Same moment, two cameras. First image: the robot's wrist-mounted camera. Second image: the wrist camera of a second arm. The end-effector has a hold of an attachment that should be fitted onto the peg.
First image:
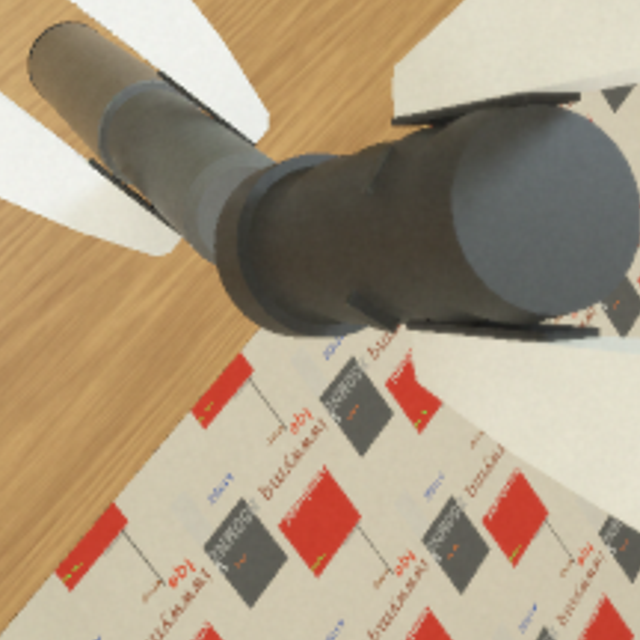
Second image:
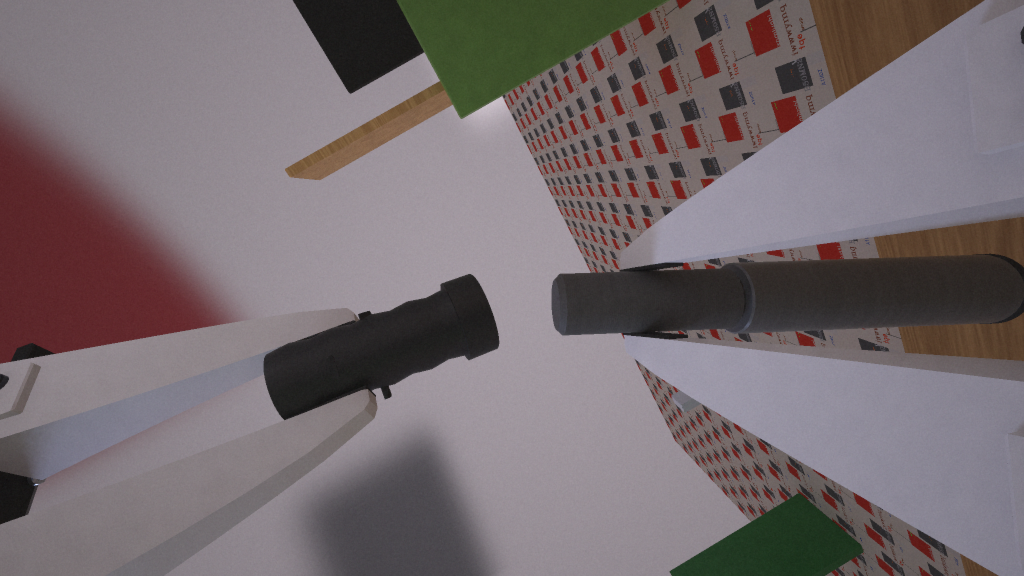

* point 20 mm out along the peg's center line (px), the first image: (285, 249)
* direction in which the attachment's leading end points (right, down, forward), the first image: [-0.19, 0.14, 0.97]

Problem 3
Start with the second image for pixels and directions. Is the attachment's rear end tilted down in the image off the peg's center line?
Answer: yes

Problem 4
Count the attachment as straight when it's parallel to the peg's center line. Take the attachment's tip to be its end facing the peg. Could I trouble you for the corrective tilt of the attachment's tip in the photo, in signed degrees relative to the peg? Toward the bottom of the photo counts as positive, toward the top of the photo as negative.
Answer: +18°
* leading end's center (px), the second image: (483, 311)
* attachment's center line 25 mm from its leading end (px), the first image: (367, 237)
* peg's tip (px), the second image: (555, 304)
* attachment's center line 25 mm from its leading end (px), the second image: (413, 337)

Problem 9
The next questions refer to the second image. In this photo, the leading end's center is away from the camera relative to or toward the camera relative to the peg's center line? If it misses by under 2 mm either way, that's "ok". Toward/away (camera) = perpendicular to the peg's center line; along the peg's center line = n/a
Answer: ok

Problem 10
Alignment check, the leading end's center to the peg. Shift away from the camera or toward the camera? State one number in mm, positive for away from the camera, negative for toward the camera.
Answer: +1.6
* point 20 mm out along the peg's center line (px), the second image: (499, 306)
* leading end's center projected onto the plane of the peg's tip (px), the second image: (556, 308)
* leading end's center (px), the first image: (296, 249)
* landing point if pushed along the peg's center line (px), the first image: (242, 203)

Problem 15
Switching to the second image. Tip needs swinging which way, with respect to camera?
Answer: Toward the camera.
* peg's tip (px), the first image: (244, 214)

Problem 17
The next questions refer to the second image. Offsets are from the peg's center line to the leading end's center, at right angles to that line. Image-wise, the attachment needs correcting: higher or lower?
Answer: Higher
